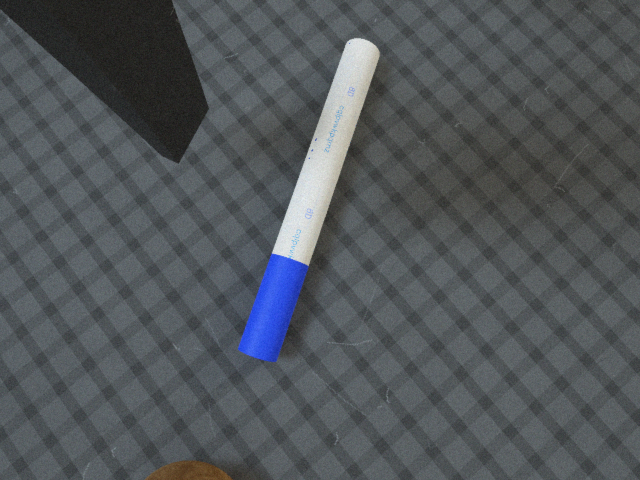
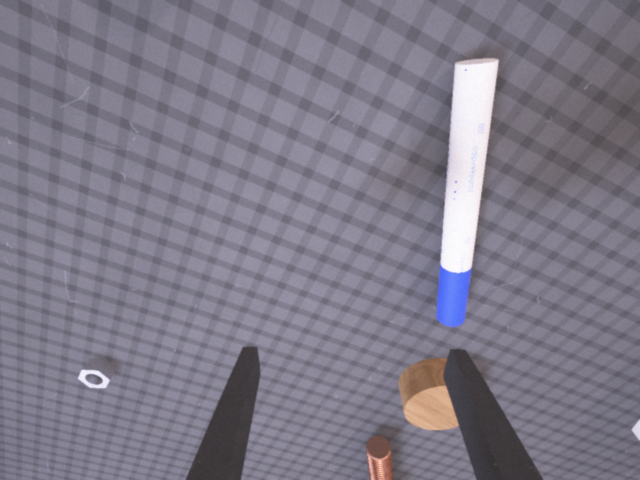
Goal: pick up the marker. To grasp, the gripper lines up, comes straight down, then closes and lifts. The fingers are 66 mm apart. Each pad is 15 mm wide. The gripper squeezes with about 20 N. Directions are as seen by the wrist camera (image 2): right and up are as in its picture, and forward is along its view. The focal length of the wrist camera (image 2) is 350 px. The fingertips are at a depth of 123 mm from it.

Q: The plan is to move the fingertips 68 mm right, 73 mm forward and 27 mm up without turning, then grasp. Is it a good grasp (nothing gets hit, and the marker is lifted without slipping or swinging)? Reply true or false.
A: true
